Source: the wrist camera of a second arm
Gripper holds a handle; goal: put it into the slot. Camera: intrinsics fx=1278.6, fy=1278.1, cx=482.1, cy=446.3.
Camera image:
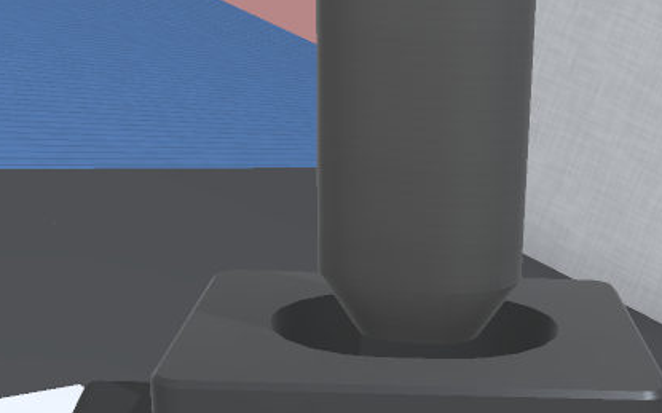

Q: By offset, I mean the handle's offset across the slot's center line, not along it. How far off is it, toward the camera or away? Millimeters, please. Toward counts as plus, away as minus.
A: +2.6 mm
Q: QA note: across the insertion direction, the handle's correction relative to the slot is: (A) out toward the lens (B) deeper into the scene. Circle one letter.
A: B
